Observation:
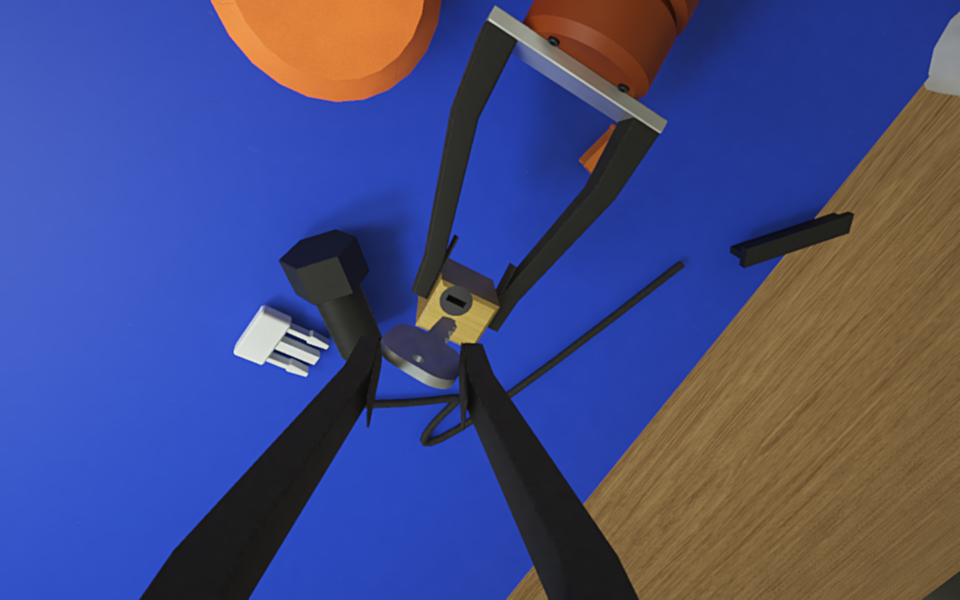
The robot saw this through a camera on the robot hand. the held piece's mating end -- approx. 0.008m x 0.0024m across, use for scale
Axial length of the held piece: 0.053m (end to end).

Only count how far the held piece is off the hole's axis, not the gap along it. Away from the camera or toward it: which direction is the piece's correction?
Toward the camera.
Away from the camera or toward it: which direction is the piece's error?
Away from the camera.
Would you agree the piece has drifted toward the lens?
No
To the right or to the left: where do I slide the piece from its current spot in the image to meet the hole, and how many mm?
To the right, 2.2 mm
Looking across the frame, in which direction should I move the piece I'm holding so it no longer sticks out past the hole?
To the right.
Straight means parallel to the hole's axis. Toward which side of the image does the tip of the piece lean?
Right
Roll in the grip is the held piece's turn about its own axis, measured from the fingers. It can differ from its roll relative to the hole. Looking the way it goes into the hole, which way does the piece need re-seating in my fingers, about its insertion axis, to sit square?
Counterclockwise
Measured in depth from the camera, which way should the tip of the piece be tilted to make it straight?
Toward the camera
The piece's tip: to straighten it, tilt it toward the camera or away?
Toward, by 12.9°.
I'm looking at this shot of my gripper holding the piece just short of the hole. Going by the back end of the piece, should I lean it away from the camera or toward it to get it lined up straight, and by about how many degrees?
Away from the camera, 12.9°
